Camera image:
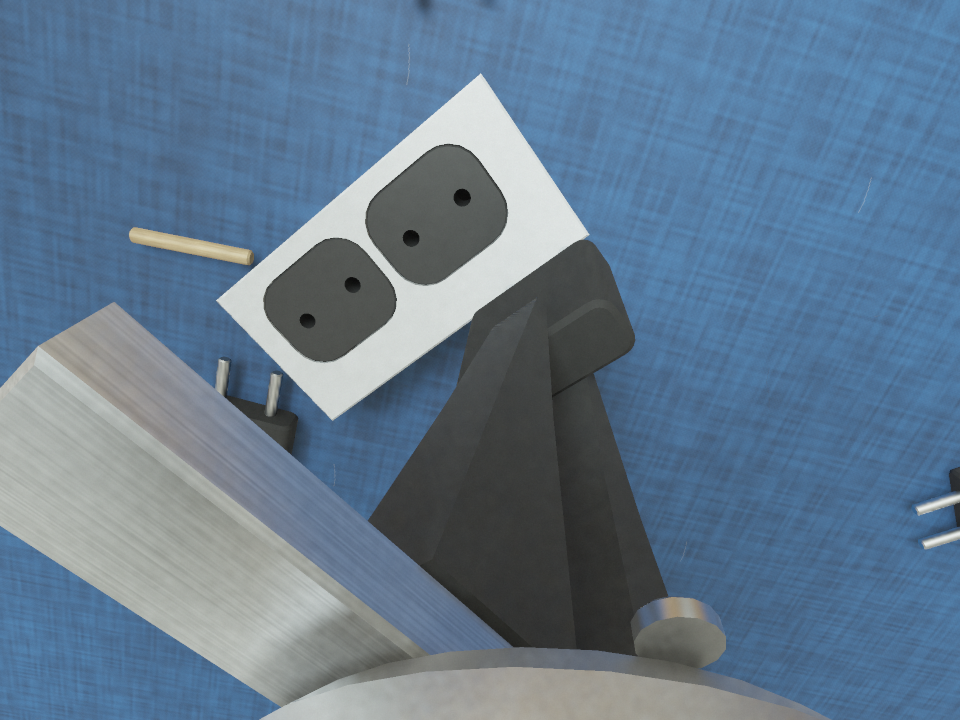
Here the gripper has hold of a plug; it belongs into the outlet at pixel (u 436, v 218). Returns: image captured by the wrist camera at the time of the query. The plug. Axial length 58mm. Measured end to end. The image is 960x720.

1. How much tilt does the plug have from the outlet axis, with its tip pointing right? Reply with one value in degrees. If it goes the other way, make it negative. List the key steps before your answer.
Tip at [538, 271]
10 mm back along its center line: [538, 284]
If it were straight, that would be at [541, 280]
The difference has a component of 2.8 px left
At about 3.63 px/mm, that's 2.8 / 3.63 = 0.8 mm
Its back end leans asin(0.8 / 10) = 5° that way, so its tip points right
Final answer: 5

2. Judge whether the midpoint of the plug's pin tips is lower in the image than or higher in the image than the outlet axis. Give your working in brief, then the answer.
Tip at [538, 271], outlet at [436, 218]
Gap along the axis ≈ 3.8 mm
Pushed straight in, it lands at [537, 269]
Its miss has a component of 50.5 px toward the bottom of the picture
Scale that way ≈ 3.43 px/mm
Offset = 50.5 / 3.43 = 14.7 mm
Final answer: Lower

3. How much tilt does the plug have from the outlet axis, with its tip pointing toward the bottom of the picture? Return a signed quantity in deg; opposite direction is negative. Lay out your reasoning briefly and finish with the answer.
Tip at [538, 271]
10 mm back along its center line: [538, 284]
If it were straight, that would be at [541, 280]
The difference has a component of 4.6 px toward the bottom of the picture
At about 3.56 px/mm, that's 4.6 / 3.56 = 1.3 mm
Its back end leans asin(1.3 / 10) = 7° that way, so its tip points toward the top of the picture
Final answer: -7

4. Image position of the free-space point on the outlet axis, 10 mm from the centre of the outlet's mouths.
[433, 223]
